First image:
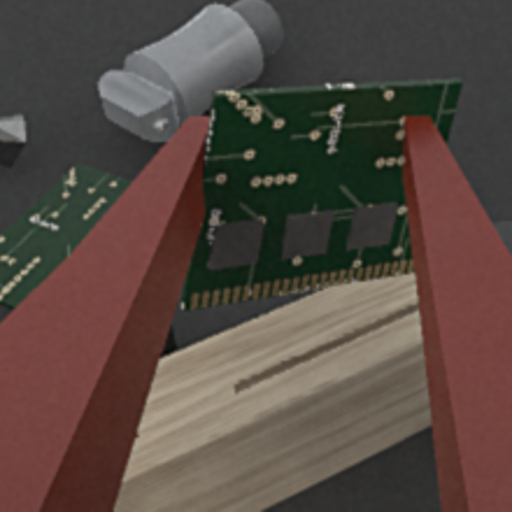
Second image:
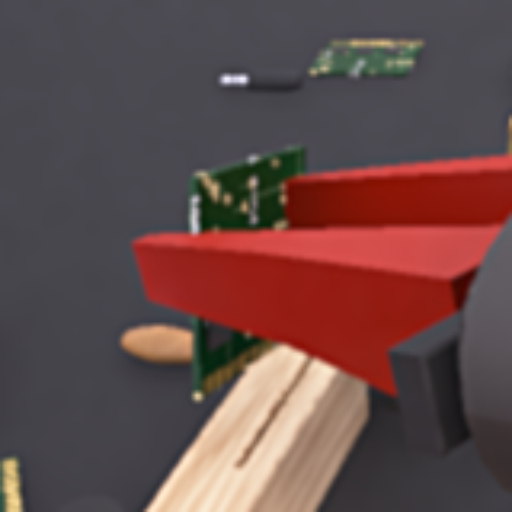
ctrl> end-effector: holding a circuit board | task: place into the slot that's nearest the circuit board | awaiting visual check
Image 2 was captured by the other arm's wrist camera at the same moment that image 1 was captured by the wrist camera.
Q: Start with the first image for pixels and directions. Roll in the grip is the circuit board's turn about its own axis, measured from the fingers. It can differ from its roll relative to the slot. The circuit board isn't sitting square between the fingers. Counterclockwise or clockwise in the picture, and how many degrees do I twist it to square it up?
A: Clockwise, 23.7°
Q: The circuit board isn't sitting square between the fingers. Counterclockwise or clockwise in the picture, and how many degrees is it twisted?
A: Counterclockwise, 23.7°
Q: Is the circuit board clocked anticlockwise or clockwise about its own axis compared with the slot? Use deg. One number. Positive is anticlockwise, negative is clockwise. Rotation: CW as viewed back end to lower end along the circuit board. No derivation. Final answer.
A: -1.0
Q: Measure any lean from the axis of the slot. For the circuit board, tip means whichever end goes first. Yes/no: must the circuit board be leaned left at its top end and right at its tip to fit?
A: yes
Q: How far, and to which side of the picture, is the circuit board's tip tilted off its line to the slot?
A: 16.3° to the left
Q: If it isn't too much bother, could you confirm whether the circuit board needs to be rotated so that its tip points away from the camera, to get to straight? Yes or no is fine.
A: Yes
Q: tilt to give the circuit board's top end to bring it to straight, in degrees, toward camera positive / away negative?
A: +5.9°
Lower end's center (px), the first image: x=303, y=289
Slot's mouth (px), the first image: x=348, y=336
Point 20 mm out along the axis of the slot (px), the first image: x=340, y=268
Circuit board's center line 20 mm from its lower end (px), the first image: x=321, y=205
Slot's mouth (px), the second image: x=282, y=400
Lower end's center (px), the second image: x=252, y=363
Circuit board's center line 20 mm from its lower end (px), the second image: x=251, y=277
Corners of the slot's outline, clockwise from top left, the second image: x=318, y=342, x=325, y=343, x=242, y=467, x=234, y=466
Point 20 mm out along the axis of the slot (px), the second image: x=272, y=332
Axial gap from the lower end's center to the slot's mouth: 15.9 mm
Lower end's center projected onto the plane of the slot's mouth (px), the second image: x=261, y=417
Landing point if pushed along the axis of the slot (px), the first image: x=312, y=342
